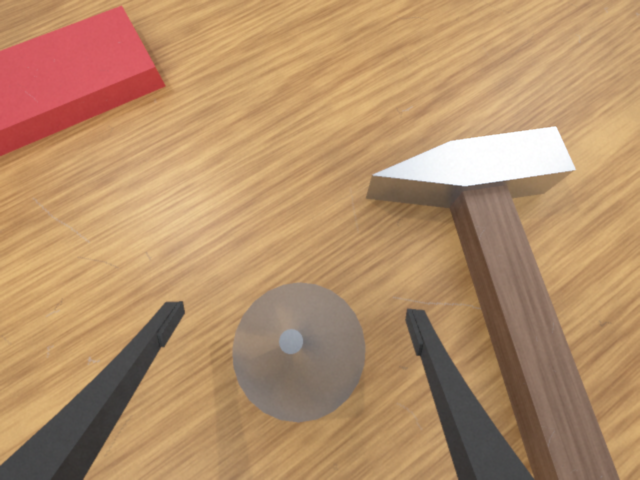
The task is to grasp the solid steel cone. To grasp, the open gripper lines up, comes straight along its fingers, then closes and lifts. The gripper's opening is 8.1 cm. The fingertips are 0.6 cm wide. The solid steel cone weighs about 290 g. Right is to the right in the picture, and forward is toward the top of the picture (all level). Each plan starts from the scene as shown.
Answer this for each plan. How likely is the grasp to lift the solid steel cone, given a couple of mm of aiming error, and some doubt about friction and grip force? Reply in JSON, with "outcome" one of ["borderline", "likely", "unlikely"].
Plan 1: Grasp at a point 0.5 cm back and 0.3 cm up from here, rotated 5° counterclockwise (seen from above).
{"outcome": "borderline"}
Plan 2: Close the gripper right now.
{"outcome": "unlikely"}
